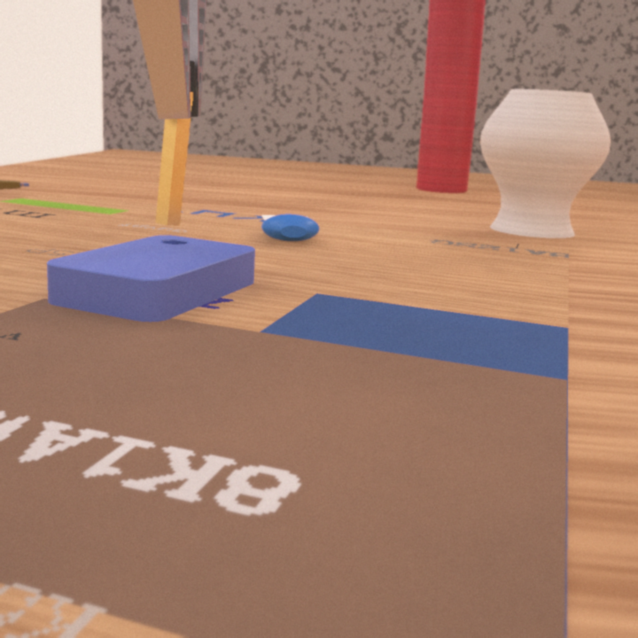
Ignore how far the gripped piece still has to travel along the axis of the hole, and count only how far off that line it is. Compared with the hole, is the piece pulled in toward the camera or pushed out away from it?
Pulled in

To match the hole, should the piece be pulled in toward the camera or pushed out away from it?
Pushed out

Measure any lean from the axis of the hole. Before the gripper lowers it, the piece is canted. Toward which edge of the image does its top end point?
Right

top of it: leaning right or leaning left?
right

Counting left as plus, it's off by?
2.3 mm

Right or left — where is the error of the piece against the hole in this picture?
Left

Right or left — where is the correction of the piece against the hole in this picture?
Right
